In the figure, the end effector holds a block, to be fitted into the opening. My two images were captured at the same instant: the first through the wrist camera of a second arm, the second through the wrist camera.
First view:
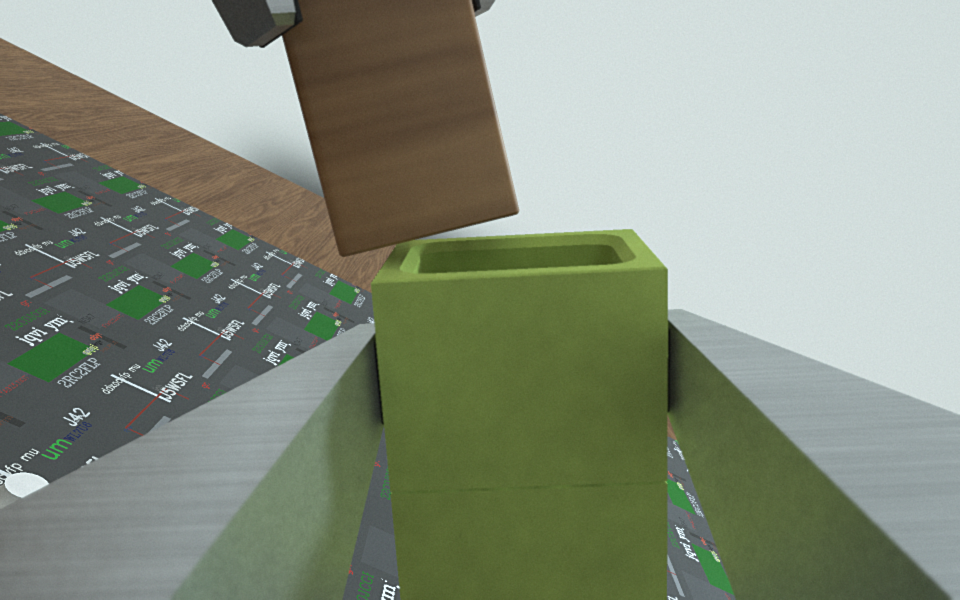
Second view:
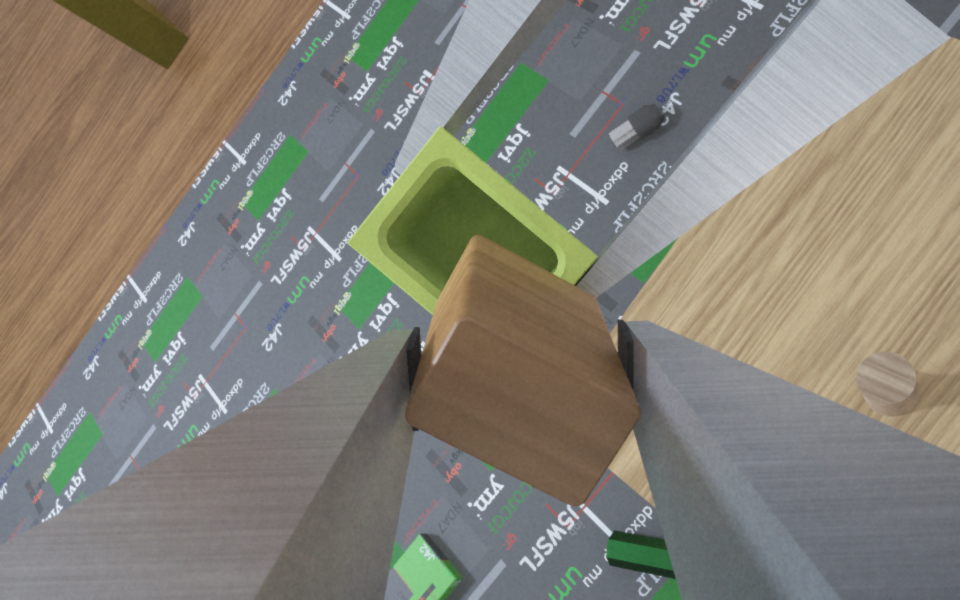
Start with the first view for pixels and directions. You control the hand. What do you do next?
Swing the block's back end 10 degrees to the right and 7 degrees nearer to the camera, pivoting on its tip. Twist it 10 degrees clockwise, as seen from its back end. Move the block 18 mm to the right and 4 mm nearer to the camera. Then slide it straight in.
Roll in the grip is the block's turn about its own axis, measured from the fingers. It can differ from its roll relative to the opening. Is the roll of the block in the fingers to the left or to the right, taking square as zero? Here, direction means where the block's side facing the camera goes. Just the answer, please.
left
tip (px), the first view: (427, 233)
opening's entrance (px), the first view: (516, 252)
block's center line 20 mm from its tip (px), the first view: (404, 140)
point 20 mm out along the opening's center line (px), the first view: (511, 155)
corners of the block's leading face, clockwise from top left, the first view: (345, 251), (501, 213), (519, 214), (342, 257)
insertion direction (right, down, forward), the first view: [0.06, 0.96, 0.26]
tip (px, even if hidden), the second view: (516, 302)
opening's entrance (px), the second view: (470, 249)
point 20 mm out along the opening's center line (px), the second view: (461, 251)
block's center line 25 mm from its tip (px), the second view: (517, 331)
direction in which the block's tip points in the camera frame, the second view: [0.03, -0.27, 0.96]
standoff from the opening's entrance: 4 mm
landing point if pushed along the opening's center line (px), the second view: (517, 301)
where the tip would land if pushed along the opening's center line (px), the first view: (429, 253)
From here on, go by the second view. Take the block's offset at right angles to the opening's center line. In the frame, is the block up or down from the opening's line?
It's down from the line in the frame.
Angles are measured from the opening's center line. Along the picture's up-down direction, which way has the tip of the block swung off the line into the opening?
Upward
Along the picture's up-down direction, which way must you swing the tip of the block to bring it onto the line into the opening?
Downward
